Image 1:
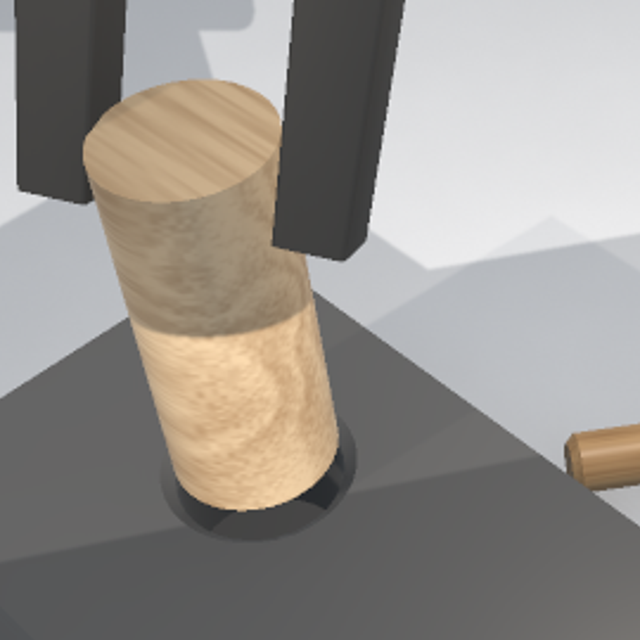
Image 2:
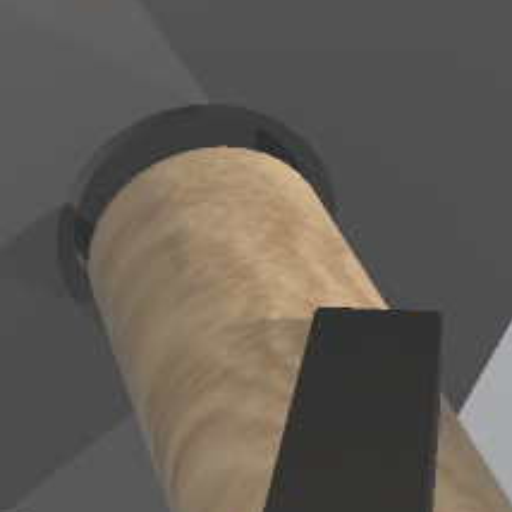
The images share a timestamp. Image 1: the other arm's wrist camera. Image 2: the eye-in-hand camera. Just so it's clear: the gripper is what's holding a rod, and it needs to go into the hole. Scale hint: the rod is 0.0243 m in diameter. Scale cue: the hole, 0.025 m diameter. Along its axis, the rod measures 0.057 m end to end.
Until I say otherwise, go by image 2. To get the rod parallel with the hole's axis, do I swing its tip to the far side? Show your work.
If it were straight, the rod would be seen about 31° from end-on
It's seen about 34° from end-on
Its tail end leans 34 - 31 = 3° to the far side, so its tip points to the near side
So: Yes
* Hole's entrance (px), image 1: [259, 463]
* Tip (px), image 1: [255, 444]
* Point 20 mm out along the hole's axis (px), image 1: [244, 372]
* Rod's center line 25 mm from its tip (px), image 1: [226, 324]
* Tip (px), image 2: [211, 254]
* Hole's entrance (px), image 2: [202, 234]
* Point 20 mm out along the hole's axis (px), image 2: [253, 331]
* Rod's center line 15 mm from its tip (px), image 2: [251, 335]
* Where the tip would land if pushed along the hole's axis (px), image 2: [201, 235]
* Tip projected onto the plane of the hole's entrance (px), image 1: [258, 463]
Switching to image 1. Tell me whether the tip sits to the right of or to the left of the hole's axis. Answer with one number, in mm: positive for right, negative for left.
-0.1
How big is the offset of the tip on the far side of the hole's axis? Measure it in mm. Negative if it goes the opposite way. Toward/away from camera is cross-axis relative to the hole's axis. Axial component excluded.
0.1
